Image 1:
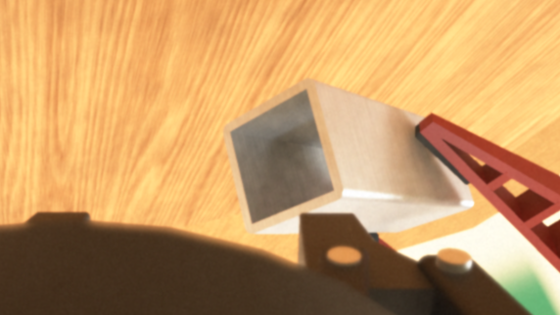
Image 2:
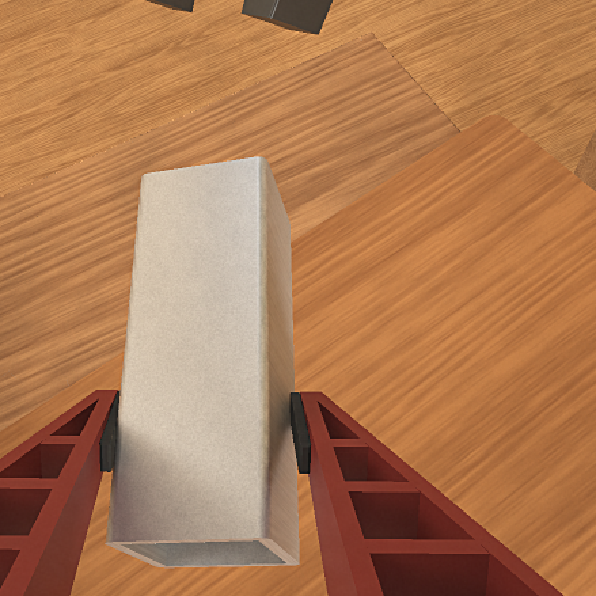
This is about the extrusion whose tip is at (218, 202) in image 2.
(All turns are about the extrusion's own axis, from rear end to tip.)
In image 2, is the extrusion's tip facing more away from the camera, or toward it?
Away
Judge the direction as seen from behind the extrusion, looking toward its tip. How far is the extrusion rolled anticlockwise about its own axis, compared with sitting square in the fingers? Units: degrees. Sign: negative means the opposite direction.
15
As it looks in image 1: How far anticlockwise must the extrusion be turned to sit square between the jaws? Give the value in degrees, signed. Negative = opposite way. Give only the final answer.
15
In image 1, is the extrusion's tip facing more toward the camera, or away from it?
Toward
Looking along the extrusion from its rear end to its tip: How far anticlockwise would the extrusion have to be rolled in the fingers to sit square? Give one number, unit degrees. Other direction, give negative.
-15
